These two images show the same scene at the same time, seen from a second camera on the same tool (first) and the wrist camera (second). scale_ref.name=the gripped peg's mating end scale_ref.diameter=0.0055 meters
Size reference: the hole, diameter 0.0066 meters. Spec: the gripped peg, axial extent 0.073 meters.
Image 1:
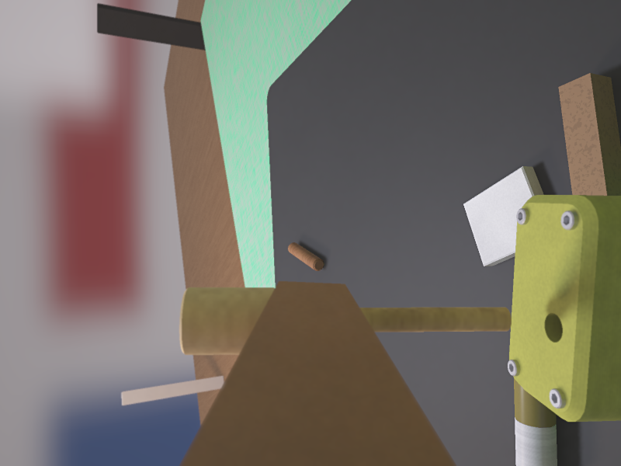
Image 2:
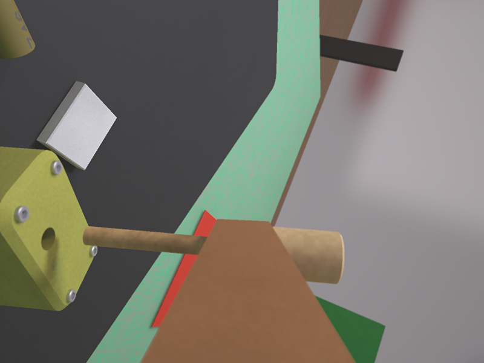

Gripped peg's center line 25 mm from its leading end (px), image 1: (400, 319)
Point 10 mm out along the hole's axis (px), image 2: (82, 241)
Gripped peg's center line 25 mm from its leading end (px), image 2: (171, 243)
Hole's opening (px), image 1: (553, 327)
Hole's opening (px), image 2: (48, 238)
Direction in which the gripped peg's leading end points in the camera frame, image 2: [-1.00, -0.08, 0.05]
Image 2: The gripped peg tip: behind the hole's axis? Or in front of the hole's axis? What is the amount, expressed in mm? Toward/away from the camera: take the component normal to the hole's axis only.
Behind, 3 mm
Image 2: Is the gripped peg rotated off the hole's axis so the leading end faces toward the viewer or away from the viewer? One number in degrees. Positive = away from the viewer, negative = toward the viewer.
0
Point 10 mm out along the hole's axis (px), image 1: (511, 327)
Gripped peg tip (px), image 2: (87, 235)
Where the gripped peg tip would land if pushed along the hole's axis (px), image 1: (545, 318)
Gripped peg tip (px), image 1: (505, 319)
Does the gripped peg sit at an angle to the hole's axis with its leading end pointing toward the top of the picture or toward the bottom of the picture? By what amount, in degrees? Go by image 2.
0 degrees
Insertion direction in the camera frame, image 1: [1.00, 0.01, 0.09]
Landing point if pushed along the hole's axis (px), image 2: (55, 232)
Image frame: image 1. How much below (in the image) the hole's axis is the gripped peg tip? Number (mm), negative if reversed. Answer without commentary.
-2
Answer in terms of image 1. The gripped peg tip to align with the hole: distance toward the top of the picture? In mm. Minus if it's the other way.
-2
